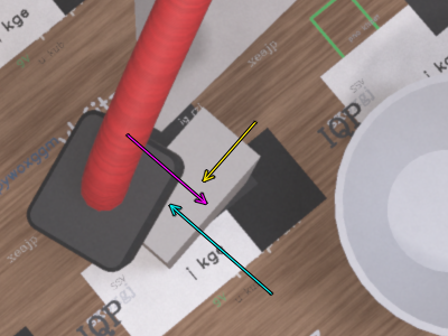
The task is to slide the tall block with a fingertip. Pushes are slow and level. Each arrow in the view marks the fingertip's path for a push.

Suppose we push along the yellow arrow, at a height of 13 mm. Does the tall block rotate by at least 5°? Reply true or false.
false
